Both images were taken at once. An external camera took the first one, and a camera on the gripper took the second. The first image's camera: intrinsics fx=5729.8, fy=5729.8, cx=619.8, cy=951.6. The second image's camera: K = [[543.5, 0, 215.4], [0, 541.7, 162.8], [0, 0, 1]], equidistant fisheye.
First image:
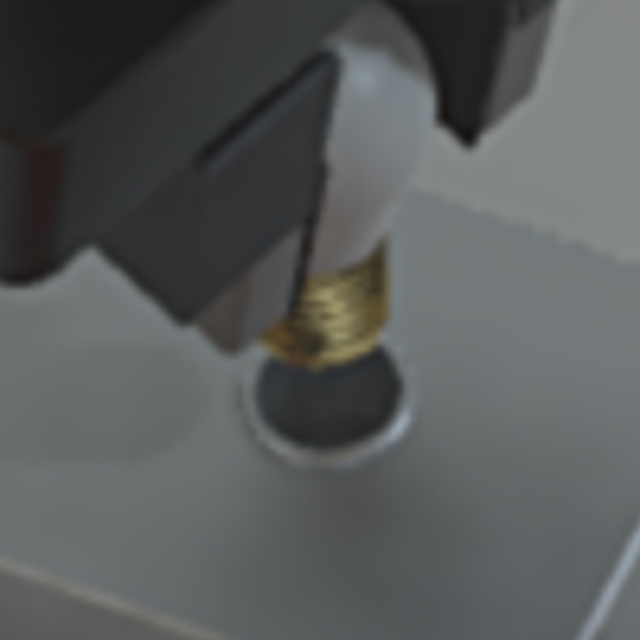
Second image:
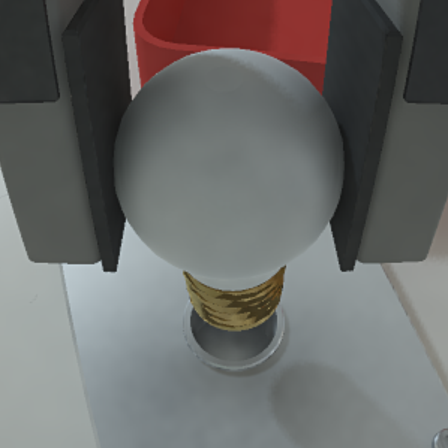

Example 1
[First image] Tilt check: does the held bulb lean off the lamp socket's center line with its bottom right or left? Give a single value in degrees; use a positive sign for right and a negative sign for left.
-2.5
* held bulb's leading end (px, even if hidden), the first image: [318, 313]
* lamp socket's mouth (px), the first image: [328, 389]
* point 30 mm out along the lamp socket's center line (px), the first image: [306, 230]
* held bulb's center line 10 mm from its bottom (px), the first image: [315, 257]
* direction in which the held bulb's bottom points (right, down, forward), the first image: [0.00, 0.55, 0.84]
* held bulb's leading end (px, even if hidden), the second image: [235, 289]
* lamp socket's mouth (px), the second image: [233, 320]
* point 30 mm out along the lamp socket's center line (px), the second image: [239, 245]
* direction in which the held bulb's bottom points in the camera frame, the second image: [0.05, 0.63, 0.77]
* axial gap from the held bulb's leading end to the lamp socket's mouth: 14.4 mm
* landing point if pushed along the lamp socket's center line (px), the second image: [233, 320]
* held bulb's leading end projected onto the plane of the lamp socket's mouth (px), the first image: [328, 388]
